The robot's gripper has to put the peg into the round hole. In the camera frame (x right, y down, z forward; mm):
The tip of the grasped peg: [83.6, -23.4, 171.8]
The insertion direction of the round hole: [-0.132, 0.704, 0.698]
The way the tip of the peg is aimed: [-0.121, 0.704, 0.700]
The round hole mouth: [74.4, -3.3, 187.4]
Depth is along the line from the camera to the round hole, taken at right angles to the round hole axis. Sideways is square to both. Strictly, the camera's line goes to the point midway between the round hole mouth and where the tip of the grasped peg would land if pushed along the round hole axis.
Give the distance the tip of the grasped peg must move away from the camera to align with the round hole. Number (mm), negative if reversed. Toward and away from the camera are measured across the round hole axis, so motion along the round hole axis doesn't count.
-5.8
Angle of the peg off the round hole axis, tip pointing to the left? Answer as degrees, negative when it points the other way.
0
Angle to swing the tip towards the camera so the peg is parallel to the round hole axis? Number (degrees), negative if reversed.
0
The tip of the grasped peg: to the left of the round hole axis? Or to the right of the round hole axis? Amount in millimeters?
3.0 mm right
